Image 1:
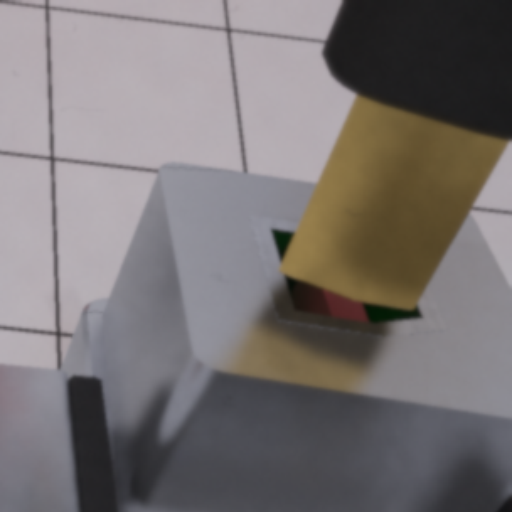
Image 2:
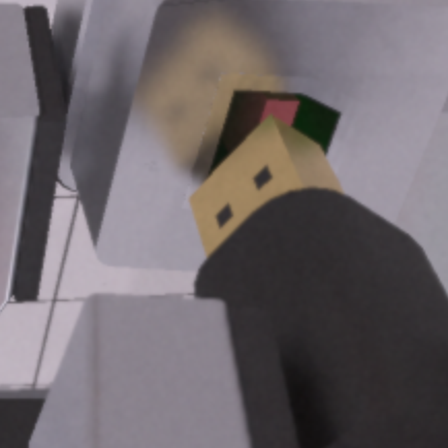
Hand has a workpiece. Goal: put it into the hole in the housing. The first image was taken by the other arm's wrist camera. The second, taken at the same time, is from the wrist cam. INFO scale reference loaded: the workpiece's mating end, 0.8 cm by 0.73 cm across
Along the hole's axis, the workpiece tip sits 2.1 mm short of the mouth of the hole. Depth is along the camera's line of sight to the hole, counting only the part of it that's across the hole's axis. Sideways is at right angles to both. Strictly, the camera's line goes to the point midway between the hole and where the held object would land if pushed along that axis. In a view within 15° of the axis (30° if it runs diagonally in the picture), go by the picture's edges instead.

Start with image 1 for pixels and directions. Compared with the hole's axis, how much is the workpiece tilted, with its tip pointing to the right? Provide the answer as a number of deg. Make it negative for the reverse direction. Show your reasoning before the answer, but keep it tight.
Tip at (360, 265)
10 mm back along its center line: (437, 112)
If it were straight, that would be at (448, 114)
The difference has a component of 10.8 px to the left
At about 20.67 px/mm, that's 10.8 / 20.67 = 0.5 mm
Its tail end leans asin(0.5 / 10) = 3° that way, so its tip points to the right
Final answer: 3
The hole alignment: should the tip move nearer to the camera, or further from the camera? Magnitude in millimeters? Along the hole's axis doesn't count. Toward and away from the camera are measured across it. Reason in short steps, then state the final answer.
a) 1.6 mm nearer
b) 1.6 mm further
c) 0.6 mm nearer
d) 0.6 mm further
Image 1: tip at (360, 265), hole at (345, 278)
Image 2: tip at (267, 180), hole at (272, 147)
Let g be the gap along the axis, d the offset away from image 1's camera, and s the offset to the right in image 1
s ≈ 0.3 mm
In image 1 it looks 1.0 mm out along the axis: 0.86 g + 0.51 d = 1.0
In image 2 it looks -1.3 mm across the axis (right is positive): 0.91 d + 0.41 s = -1.3
Solving: g = 2.1 mm, d = -1.6 mm
Final answer: b
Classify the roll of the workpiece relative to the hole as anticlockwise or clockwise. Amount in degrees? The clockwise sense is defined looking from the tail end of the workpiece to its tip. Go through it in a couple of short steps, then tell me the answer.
Across its tip, its midline runs from (298, 242) to (424, 288)
Matched to the hole, that would run from (296, 258) to (424, 272)
So it's rolled about 28° clockwise
Final answer: 28° clockwise
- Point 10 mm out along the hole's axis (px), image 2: (313, 222)
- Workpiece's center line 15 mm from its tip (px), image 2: (317, 302)
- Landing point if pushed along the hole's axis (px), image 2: (260, 165)
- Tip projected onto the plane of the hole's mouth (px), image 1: (343, 292)
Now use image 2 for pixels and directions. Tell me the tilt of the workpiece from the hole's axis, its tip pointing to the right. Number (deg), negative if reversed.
2
